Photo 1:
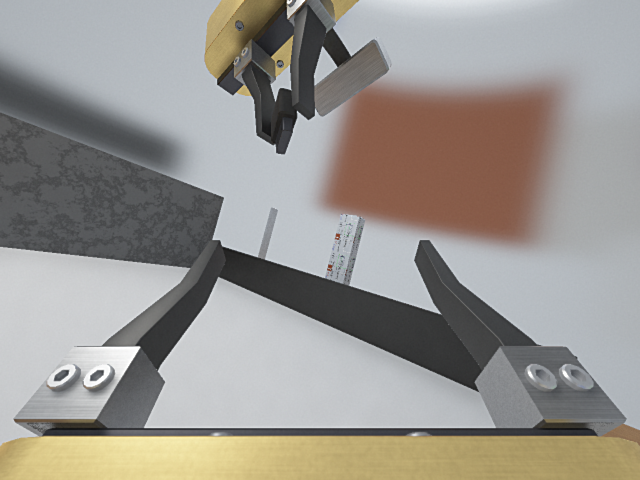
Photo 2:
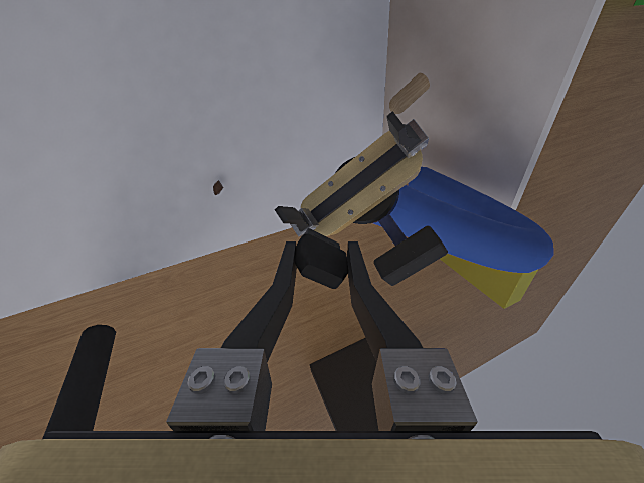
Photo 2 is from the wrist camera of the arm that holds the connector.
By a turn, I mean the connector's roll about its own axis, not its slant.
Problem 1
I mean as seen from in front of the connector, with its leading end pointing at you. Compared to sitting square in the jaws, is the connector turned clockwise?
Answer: no
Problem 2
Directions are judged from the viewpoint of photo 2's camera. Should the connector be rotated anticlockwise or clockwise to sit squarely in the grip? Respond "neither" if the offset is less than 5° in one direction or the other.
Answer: anticlockwise
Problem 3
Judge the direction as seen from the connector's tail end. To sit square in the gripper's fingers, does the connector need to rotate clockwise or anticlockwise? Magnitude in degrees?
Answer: anticlockwise, 30°
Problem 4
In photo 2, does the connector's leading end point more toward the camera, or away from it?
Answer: away
